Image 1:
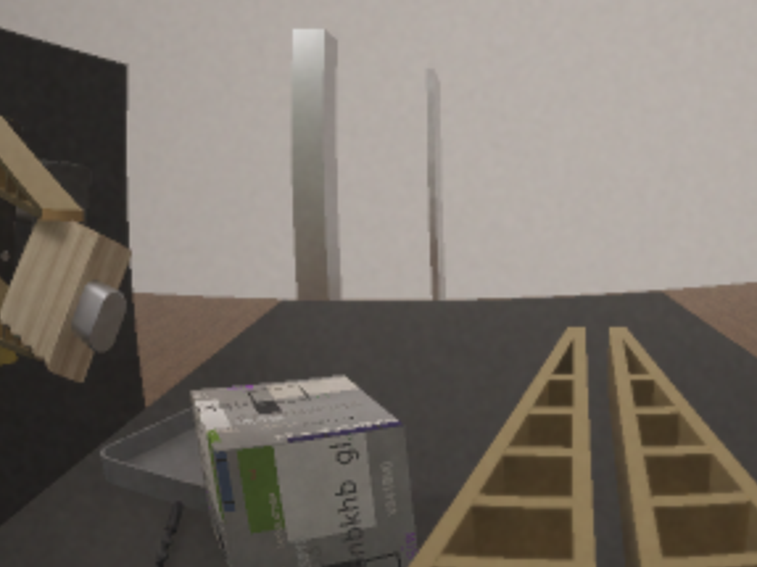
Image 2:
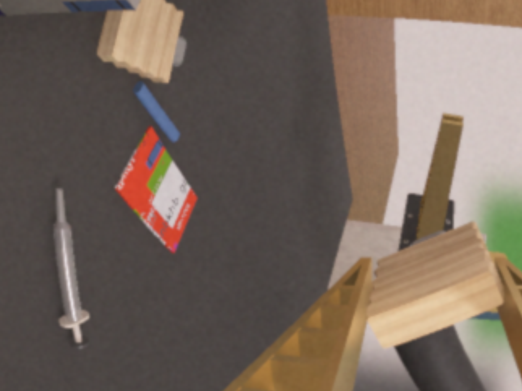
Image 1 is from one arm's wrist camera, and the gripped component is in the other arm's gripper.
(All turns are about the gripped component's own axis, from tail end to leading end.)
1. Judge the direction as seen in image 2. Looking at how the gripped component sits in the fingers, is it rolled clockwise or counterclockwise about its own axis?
Counterclockwise
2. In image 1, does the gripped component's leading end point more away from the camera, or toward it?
Toward
